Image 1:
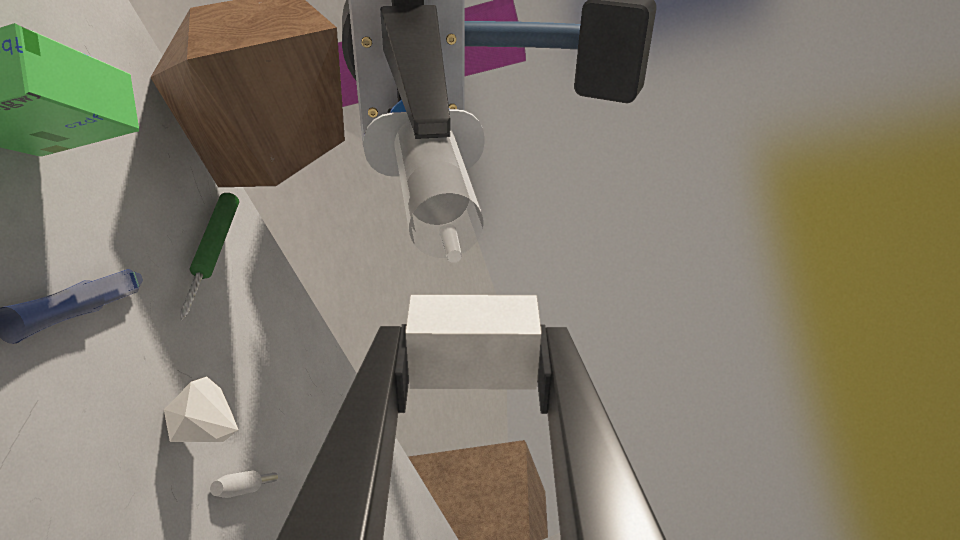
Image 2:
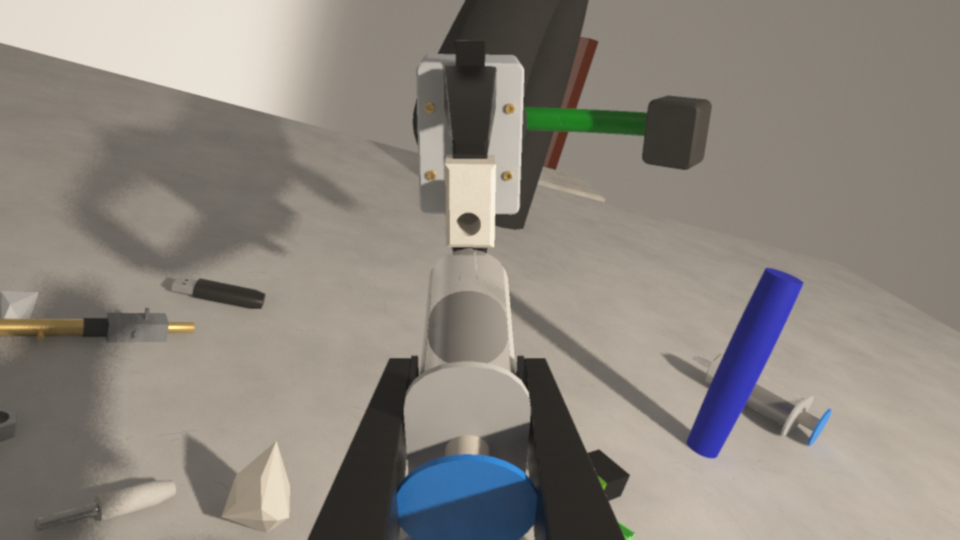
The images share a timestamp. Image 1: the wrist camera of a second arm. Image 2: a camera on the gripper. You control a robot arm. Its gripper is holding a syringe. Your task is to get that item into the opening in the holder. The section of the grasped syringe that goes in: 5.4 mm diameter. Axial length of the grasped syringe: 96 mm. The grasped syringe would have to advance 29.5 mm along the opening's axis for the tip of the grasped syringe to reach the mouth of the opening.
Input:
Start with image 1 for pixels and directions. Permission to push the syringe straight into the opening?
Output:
Not yet. Swing the syringe's tail end 10° to the right, pivoting on its tip. Then push it straight in.
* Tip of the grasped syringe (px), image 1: (454, 256)
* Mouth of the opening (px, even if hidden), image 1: (449, 320)
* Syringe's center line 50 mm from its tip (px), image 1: (433, 178)
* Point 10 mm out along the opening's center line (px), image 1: (450, 297)
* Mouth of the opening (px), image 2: (468, 224)
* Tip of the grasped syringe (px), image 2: (468, 253)
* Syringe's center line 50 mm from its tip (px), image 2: (467, 356)
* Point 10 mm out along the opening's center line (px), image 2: (468, 233)
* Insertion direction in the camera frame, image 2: [-0.02, -0.40, 0.92]
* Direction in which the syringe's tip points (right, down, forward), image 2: [-0.01, -0.55, 0.84]
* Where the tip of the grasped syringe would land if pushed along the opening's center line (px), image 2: (468, 223)
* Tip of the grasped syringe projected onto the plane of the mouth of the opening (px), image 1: (451, 320)
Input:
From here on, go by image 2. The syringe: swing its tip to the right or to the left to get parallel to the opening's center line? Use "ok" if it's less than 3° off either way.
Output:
ok
